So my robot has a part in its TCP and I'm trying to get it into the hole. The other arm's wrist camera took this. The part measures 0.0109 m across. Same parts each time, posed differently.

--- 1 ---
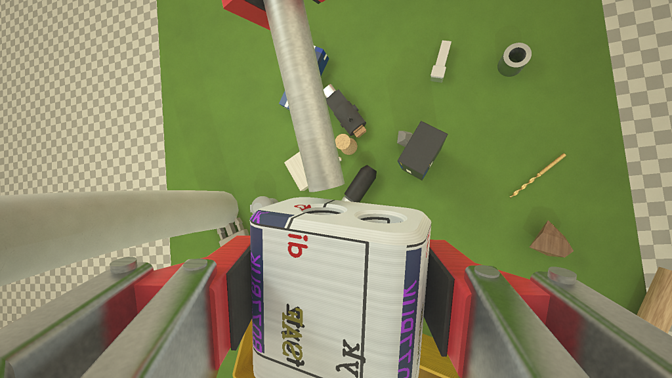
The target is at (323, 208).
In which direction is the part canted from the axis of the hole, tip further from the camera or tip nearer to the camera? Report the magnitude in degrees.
Nearer, 3.2°

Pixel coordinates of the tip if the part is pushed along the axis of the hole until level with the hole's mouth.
(326, 201)

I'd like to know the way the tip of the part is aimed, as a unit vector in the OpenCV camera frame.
[0.22, 0.97, 0.11]

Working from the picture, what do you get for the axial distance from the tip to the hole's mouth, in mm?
4.3 mm

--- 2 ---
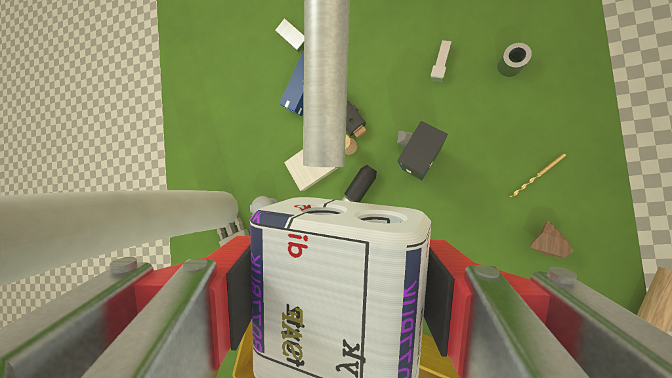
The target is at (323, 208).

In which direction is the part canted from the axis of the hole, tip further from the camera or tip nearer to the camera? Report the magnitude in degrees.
0.0°

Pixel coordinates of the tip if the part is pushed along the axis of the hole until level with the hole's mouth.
(323, 208)

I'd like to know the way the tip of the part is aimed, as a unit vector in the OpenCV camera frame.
[-0.03, 0.99, 0.16]

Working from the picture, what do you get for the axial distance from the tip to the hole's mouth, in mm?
11.6 mm

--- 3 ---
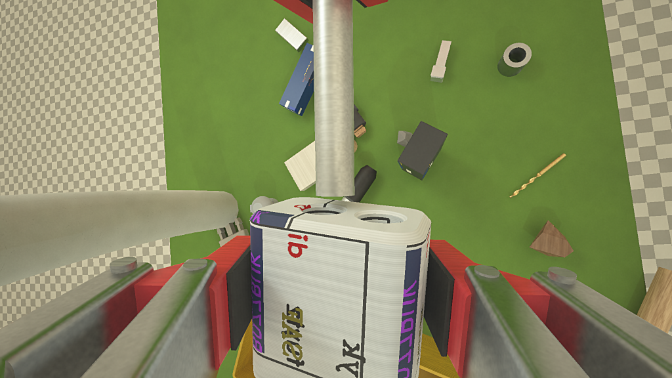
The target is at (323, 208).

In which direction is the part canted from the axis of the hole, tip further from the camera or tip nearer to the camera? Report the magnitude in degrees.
Nearer, 6.6°

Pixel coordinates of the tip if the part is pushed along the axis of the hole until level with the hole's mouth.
(334, 205)

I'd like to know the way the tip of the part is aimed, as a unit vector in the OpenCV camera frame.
[0.01, 1.00, 0.05]

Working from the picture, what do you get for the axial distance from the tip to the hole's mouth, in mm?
3.0 mm

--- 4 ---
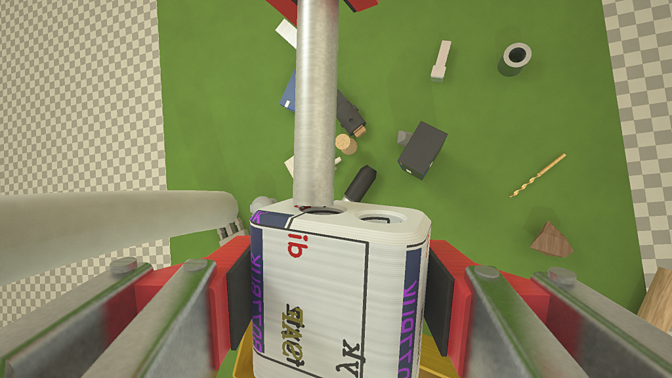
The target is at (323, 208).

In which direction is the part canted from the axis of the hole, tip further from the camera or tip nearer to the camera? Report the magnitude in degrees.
Nearer, 7.3°

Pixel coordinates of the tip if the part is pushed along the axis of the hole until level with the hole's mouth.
(313, 208)

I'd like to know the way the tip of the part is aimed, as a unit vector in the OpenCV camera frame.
[-0.03, 1.00, 0.03]

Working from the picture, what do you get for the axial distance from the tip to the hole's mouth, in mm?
1.2 mm

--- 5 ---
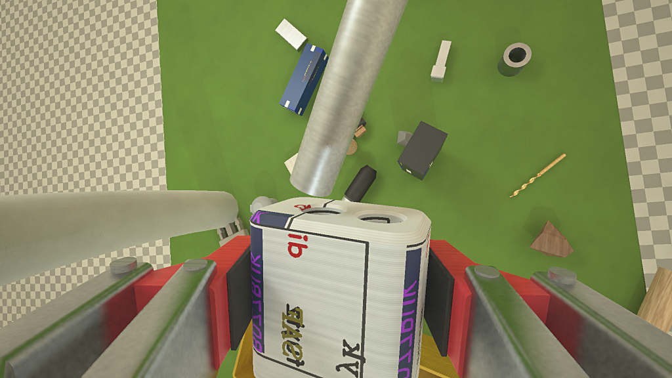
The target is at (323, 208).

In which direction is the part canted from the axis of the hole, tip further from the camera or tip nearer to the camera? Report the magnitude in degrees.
Further, 16.9°

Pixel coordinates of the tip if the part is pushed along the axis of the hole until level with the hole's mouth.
(310, 212)

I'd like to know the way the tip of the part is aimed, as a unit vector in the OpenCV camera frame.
[-0.34, 0.85, 0.40]

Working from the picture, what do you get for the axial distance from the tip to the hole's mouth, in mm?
7.0 mm

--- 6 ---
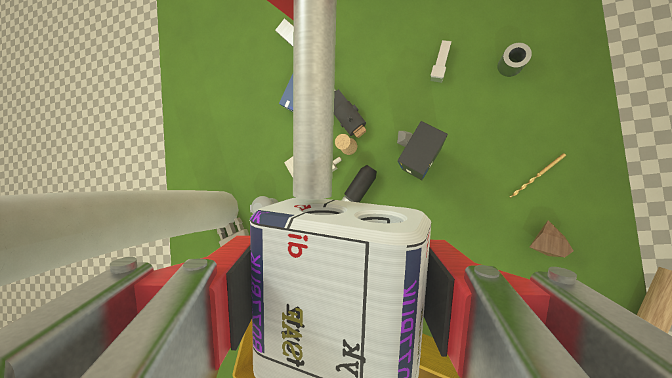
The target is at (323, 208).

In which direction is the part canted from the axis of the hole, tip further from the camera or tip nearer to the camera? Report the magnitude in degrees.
0.0°

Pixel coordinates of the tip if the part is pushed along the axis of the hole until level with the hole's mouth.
(312, 204)

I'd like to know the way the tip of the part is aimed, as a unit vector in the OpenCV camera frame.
[-0.03, 0.99, 0.16]

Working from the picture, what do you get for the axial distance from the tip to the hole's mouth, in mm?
2.7 mm

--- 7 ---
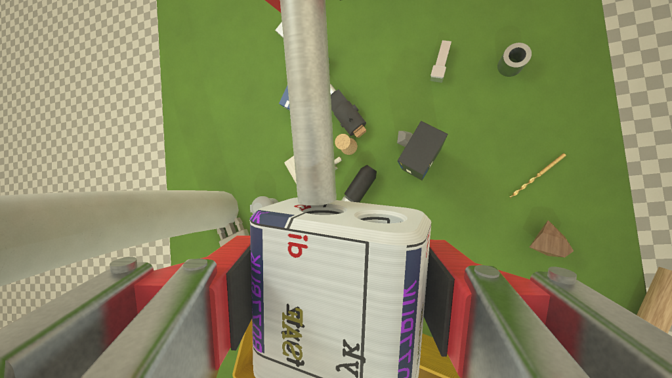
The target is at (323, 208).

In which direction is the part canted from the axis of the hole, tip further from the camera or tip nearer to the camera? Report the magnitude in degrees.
Further, 4.4°

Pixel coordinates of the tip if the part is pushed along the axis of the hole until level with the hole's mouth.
(317, 205)

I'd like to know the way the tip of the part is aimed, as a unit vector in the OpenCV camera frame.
[0.05, 0.97, 0.24]

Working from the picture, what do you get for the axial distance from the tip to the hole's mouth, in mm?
1.5 mm

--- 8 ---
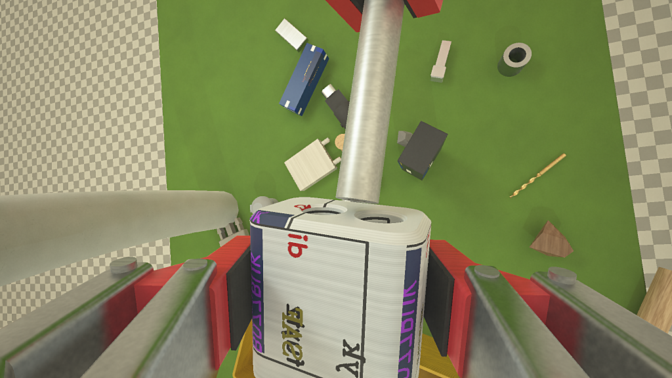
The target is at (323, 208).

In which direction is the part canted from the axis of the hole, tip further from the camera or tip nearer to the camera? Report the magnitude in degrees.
Nearer, 15.3°

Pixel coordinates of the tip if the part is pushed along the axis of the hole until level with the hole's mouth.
(356, 213)

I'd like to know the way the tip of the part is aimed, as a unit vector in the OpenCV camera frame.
[-0.14, 0.98, -0.10]

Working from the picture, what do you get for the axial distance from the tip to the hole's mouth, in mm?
3.4 mm
